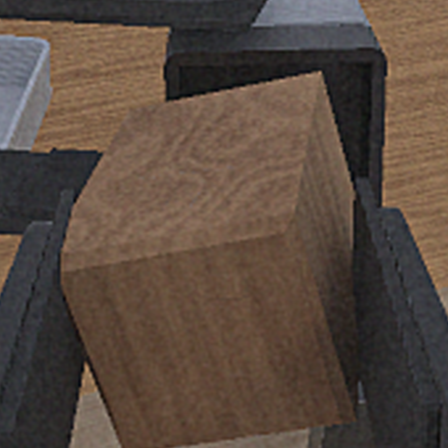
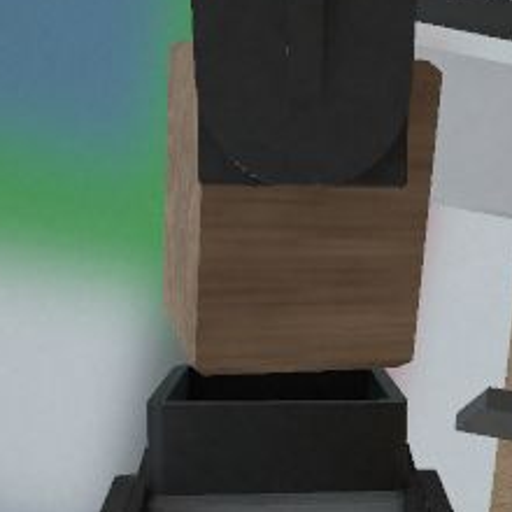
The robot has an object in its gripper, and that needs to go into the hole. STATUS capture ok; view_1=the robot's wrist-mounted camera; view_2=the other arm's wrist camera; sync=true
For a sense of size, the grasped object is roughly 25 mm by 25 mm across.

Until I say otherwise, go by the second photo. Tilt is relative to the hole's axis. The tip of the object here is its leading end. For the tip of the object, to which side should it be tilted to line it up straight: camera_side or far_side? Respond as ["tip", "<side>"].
["tip", "camera_side"]
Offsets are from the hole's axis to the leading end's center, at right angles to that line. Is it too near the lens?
Yes
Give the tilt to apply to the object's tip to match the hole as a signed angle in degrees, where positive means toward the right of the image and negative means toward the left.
+3°
